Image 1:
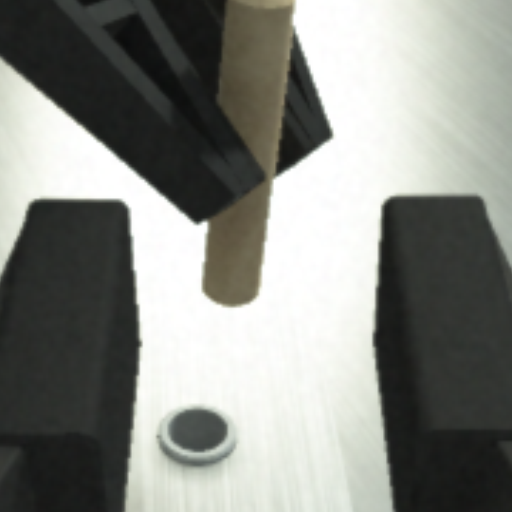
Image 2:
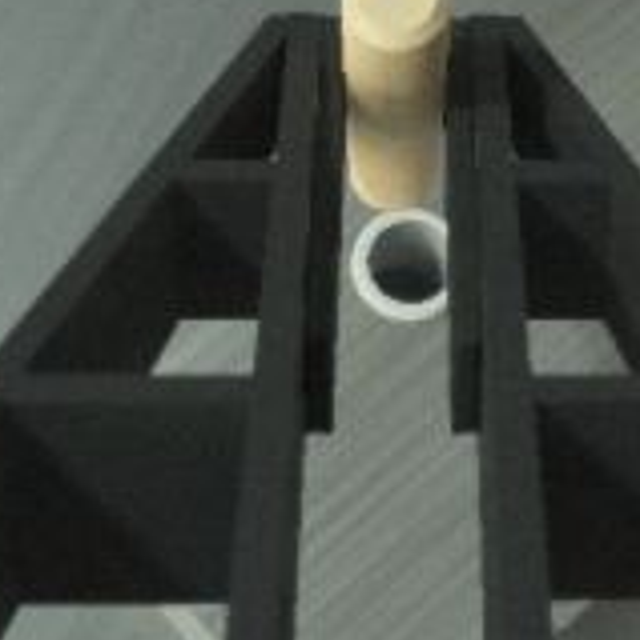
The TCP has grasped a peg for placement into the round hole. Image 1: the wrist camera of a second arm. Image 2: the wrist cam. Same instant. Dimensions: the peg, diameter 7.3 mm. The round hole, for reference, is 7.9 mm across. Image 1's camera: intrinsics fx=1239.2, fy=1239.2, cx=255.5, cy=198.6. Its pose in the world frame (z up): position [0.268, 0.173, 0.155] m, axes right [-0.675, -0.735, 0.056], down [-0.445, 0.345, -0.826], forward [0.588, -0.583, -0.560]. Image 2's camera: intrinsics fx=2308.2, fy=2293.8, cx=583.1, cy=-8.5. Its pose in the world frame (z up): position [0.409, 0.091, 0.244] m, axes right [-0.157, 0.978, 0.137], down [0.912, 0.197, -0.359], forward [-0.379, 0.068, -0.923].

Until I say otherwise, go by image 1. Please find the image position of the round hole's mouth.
(197,429)
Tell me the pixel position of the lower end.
(229,294)
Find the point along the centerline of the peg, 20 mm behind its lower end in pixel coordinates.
(245,151)
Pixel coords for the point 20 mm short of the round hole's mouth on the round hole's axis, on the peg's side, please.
(202,310)
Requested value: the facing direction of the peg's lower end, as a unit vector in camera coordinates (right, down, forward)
[-0.10, 0.85, 0.52]
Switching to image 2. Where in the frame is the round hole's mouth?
(410,261)
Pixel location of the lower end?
(394,172)
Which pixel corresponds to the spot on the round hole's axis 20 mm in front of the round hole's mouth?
(427,201)
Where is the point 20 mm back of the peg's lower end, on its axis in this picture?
(395,92)
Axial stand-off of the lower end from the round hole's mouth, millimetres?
22 mm
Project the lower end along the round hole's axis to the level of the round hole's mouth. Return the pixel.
(380,241)
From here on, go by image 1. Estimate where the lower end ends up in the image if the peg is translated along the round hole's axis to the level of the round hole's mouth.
(222,424)
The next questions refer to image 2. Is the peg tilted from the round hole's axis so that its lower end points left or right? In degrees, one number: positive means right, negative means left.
3
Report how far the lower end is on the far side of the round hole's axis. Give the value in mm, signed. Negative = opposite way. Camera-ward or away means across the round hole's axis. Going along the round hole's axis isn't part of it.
1
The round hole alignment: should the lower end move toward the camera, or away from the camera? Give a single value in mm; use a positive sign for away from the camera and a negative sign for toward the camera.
-1
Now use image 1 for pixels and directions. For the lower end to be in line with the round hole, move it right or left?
Left
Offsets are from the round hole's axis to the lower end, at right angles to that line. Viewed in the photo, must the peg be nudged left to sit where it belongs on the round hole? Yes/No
Yes
